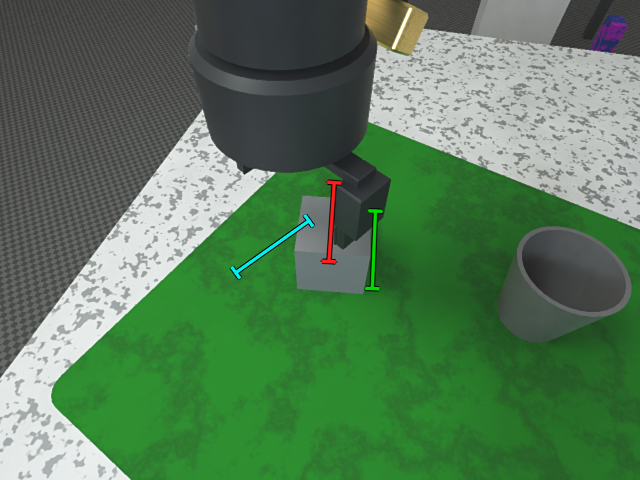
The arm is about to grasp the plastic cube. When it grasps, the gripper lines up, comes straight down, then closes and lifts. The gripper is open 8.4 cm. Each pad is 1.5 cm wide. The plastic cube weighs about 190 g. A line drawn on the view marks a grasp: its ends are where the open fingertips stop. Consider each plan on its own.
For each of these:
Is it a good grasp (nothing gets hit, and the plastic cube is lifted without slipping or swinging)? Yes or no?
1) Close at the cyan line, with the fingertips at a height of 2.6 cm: No
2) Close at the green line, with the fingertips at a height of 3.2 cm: Yes
